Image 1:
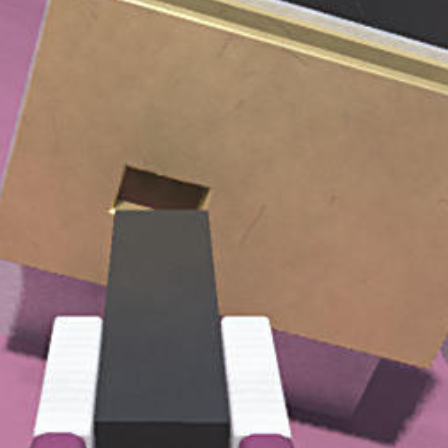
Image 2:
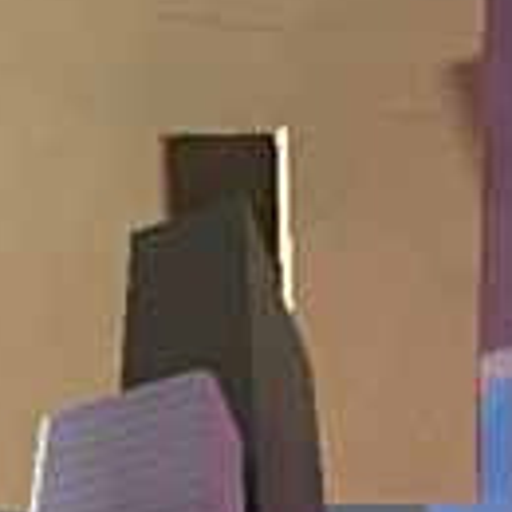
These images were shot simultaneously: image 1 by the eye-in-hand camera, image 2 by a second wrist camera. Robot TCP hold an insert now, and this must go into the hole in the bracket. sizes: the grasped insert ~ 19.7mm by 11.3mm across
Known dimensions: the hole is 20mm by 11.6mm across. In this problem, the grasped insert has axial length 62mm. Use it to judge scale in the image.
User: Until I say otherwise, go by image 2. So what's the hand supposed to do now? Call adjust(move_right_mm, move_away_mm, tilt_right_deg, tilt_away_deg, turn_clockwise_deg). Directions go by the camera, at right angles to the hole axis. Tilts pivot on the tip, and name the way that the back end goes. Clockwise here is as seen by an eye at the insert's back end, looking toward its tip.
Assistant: adjust(0.0, -0.1, -1, 0, 17)
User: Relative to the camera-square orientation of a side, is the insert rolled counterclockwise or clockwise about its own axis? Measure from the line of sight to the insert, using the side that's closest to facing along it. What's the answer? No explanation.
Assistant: counterclockwise
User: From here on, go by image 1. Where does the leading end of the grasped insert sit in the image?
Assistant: (161, 233)
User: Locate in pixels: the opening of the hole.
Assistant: (161, 200)
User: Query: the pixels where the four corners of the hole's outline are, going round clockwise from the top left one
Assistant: (126, 167), (210, 189), (194, 232), (112, 210)
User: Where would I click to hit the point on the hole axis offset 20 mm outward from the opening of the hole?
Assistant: (161, 244)
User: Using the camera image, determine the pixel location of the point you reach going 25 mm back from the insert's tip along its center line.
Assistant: (161, 302)
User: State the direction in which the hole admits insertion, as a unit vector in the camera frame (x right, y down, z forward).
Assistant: [0.02, -0.40, 0.92]
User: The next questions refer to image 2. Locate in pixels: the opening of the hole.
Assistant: (224, 224)
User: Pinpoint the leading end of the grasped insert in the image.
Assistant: (222, 300)
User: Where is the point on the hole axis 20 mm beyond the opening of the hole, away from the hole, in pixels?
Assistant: (222, 325)
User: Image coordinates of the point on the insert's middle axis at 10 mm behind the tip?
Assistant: (224, 356)
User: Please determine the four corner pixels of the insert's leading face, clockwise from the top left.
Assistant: (130, 231), (244, 195), (311, 366), (201, 399)
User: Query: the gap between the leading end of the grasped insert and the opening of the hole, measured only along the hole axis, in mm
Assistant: 15.4
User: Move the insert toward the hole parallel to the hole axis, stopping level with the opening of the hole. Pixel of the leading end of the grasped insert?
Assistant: (224, 224)
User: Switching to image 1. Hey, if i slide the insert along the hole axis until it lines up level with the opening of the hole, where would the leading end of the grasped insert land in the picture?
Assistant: (160, 200)
